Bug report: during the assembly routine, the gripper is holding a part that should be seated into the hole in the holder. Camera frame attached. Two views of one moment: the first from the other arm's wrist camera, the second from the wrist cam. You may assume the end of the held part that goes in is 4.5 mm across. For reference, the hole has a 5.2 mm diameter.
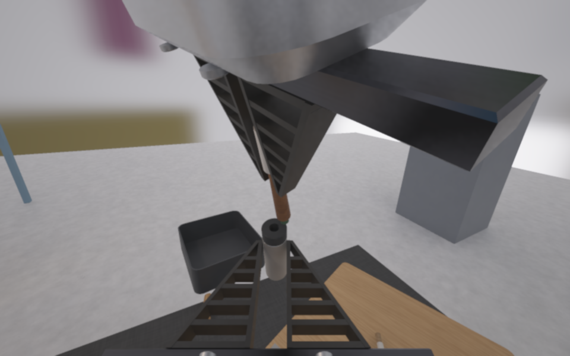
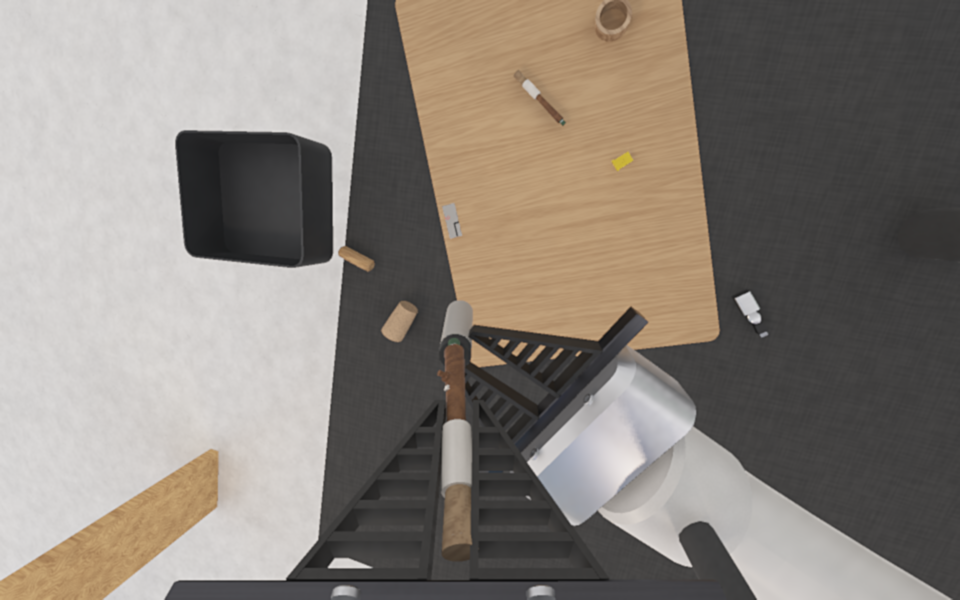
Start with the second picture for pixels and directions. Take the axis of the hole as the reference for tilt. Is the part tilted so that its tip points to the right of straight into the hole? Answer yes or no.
no
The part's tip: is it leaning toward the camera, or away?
toward
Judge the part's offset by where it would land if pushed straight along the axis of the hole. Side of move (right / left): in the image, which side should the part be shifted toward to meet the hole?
Right
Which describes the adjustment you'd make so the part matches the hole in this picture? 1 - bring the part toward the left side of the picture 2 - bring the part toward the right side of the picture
2
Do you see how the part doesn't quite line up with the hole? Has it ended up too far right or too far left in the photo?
It's ended up too far left.
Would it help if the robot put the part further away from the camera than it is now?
Yes
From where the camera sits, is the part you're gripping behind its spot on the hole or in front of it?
In front
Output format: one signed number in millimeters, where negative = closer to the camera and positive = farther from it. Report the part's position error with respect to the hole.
-6.4
